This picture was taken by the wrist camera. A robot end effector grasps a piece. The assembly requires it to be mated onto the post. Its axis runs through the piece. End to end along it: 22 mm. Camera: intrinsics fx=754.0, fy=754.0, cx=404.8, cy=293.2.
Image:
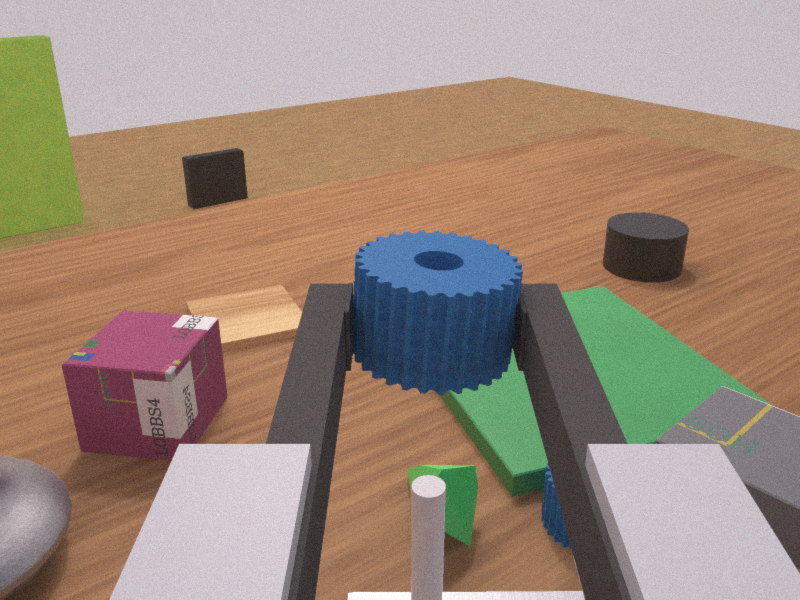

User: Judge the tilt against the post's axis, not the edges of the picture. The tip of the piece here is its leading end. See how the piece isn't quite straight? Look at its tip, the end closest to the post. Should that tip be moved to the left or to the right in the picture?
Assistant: Right
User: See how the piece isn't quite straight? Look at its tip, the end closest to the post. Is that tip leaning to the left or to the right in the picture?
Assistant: Left
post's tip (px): x=428, y=486
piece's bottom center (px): x=430, y=351
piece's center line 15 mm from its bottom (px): x=436, y=290
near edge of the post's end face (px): x=428, y=497
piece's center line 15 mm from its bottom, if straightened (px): x=431, y=290
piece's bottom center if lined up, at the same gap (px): x=430, y=350
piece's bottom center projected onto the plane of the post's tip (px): x=428, y=487
